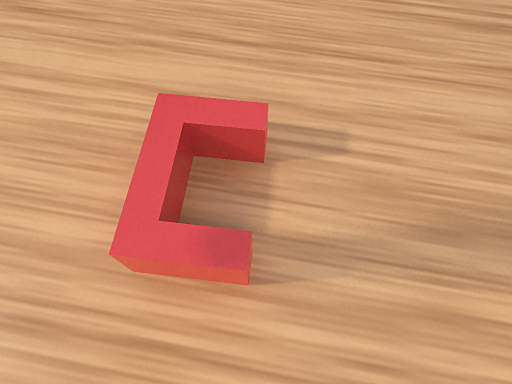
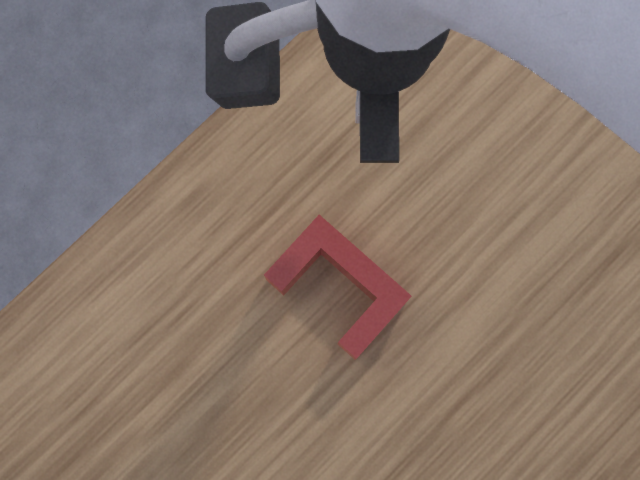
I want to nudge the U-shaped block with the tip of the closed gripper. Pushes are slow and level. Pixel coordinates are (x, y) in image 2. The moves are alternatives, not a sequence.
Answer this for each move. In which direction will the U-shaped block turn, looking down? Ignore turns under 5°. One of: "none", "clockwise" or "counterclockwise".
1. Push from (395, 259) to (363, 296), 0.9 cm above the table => clockwise
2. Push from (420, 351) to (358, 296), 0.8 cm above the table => none
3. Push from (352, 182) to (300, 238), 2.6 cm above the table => counterclockwise
